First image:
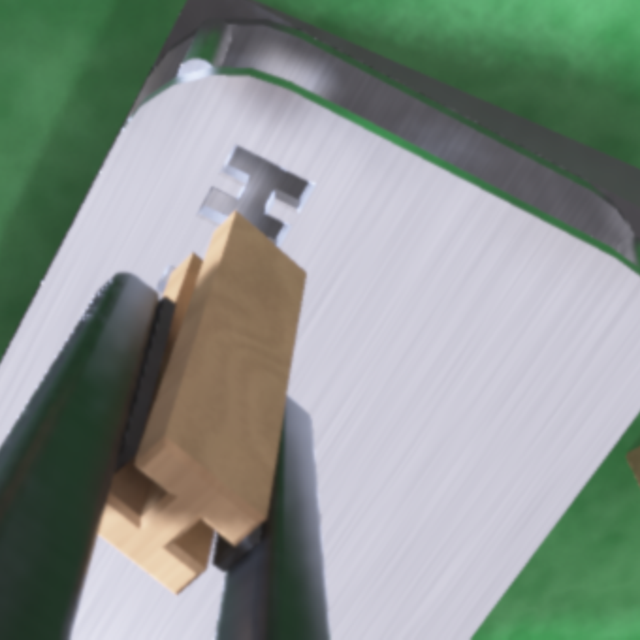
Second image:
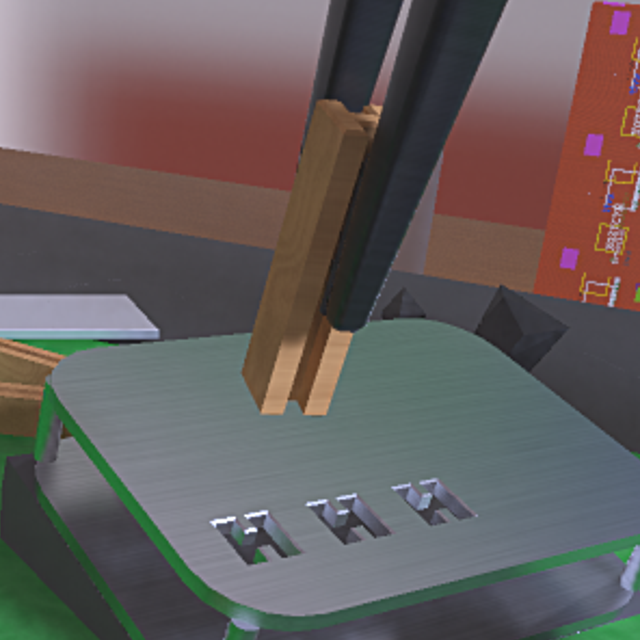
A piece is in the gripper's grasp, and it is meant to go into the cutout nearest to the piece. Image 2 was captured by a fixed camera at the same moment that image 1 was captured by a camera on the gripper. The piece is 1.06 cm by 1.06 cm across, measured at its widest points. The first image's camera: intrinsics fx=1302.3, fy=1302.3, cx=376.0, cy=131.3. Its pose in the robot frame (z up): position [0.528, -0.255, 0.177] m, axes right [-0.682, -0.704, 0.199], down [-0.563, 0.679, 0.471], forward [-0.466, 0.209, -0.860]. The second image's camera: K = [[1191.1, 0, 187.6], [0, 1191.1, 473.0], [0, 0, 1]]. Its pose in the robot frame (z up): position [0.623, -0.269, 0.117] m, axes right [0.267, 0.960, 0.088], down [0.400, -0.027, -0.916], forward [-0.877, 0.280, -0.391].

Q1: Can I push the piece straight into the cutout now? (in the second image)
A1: Not yet. Swing the piece's rear end 2° away from the camera, pivoting on its tip. Roll it 15° counterclockwise, as seen from its rear end. Move the piece 3.0 mm right and 4.9 mm away from the camera. Then push it straight in.
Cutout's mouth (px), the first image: (255, 200)
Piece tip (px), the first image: (239, 270)
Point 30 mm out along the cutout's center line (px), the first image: (229, 313)
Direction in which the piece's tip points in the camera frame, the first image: [0.02, -0.34, 0.94]
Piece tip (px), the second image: (281, 396)
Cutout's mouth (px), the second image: (258, 537)
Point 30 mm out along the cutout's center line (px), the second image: (304, 389)
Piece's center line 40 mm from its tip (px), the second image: (357, 150)
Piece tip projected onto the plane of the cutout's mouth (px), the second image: (235, 548)
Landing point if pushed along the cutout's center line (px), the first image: (264, 161)
